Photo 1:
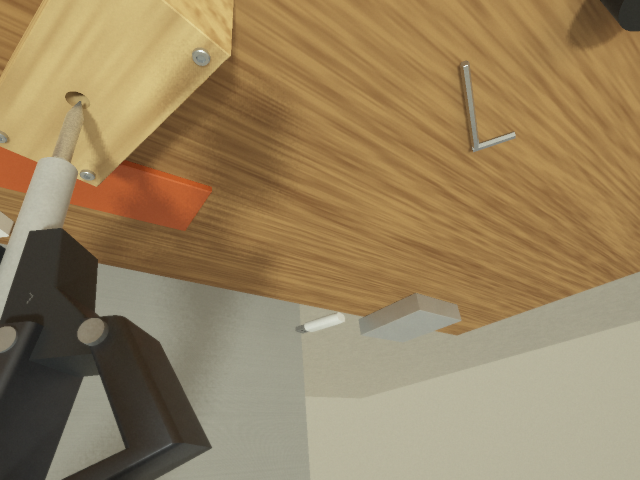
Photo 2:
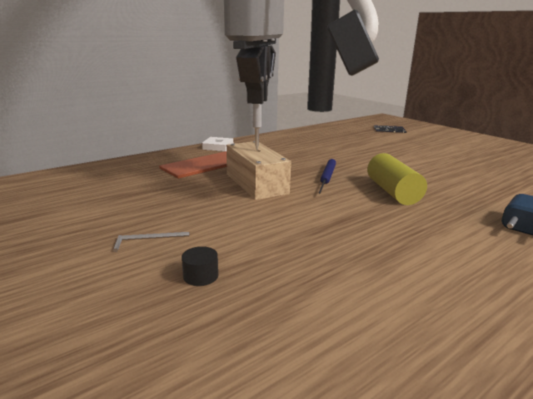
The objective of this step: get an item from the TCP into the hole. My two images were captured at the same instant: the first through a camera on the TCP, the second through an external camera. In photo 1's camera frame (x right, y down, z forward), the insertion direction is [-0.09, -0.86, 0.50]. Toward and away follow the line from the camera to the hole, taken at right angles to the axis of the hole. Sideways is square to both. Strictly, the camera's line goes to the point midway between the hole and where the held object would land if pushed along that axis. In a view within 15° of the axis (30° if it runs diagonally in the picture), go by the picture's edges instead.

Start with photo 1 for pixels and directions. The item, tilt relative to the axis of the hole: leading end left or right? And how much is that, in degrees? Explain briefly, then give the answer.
Leading end at (80, 101)
30 mm back along its center line: (53, 182)
If it were straight, that would be at (53, 182)
The difference has a component of 0.3 px right
At about 4.88 px/mm, that's 0.3 / 4.88 = 0.1 mm
Its back end leans asin(0.1 / 30) = 0° that way
So: 0°

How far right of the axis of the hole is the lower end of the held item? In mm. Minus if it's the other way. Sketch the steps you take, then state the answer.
Leading end at (80, 101), hole at (77, 100)
Gap along the axis ≈ 0.2 mm
Pushed straight in, it lands at (80, 101)
Its miss has a component of 2.6 px right
Scale that way ≈ 4.25 px/mm
Offset = 2.6 / 4.25 = 0.6 mm
So: 0.6

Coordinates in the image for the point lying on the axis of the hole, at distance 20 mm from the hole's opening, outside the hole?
(60, 151)

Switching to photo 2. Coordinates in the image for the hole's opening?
(257, 150)

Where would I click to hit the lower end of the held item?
(256, 150)

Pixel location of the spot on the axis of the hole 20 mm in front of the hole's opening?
(257, 131)

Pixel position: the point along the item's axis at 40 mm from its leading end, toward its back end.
(257, 111)

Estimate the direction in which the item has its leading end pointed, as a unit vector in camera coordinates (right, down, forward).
[-0.01, 0.92, 0.40]

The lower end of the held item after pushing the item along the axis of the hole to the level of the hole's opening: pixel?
(256, 151)

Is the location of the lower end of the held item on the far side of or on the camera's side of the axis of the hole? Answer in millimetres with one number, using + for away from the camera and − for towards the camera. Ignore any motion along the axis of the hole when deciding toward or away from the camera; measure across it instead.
-0.4
